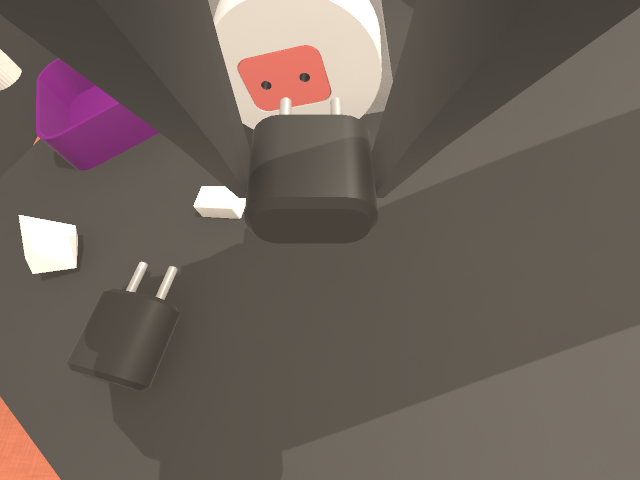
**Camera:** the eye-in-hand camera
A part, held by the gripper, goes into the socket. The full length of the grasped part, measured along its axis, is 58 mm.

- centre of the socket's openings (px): [285, 81]
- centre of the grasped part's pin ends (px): [310, 101]
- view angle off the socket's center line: 40°
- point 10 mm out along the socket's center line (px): [283, 96]
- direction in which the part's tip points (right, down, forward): [0.00, -0.85, 0.53]
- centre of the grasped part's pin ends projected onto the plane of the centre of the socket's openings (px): [315, 42]
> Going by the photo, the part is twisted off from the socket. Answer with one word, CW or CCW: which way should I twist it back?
CCW
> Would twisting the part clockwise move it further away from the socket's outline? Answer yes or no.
Yes
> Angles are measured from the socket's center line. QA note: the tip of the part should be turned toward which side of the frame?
Right
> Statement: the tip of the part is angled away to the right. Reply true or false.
false
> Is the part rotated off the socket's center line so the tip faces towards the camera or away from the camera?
away
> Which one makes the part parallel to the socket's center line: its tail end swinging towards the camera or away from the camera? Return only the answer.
away
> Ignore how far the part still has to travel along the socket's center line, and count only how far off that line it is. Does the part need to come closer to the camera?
No.
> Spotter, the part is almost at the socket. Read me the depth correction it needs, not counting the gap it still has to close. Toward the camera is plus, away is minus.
-22 mm
